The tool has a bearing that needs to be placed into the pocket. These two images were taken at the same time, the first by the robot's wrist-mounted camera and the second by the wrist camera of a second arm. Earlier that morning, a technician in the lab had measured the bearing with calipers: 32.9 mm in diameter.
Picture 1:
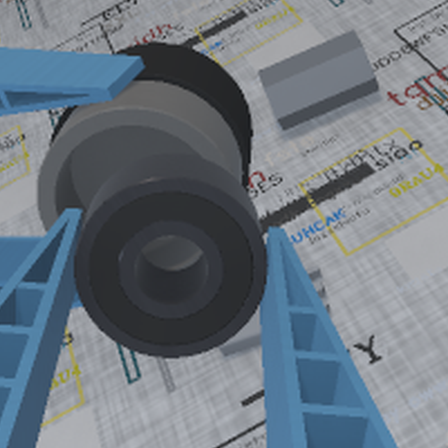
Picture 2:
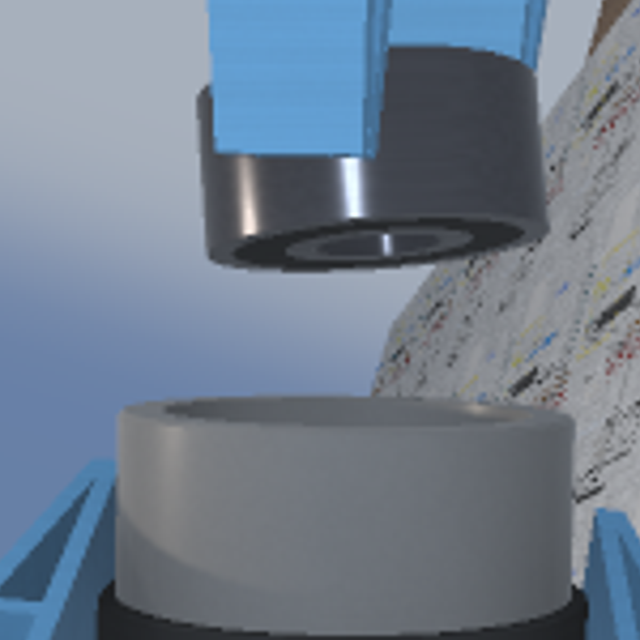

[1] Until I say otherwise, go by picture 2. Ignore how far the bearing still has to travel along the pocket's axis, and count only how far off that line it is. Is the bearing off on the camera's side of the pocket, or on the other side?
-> the other side
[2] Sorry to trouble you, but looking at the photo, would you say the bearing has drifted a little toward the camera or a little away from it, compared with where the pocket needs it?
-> away
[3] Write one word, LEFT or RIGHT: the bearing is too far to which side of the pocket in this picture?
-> RIGHT
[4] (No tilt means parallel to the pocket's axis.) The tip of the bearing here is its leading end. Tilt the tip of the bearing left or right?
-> Left
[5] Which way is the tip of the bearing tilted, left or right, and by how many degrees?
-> Right, 6 degrees
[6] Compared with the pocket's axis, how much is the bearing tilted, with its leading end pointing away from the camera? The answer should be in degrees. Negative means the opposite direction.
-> -8
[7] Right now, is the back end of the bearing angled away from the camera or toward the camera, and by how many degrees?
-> Away from the camera, 8 degrees
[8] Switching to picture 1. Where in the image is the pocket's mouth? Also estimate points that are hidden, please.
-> (137, 202)
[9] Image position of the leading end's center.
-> (172, 238)
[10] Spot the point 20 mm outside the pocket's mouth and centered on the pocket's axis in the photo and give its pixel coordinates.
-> (120, 251)
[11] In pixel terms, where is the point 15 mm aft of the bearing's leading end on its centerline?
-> (171, 269)
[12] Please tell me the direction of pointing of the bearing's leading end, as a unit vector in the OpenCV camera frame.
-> [-0.04, -0.24, 0.97]
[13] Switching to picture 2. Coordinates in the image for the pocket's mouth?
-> (348, 410)
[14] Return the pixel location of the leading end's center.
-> (379, 245)
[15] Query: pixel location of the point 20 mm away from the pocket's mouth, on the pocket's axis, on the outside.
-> (353, 190)
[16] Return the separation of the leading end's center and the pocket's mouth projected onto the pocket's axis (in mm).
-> 15.3 mm
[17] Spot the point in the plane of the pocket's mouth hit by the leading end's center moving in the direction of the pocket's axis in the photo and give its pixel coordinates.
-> (375, 404)
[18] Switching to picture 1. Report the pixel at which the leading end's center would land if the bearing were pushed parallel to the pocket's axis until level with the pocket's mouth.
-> (181, 202)
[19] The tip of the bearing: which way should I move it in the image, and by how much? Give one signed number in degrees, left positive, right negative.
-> -3°
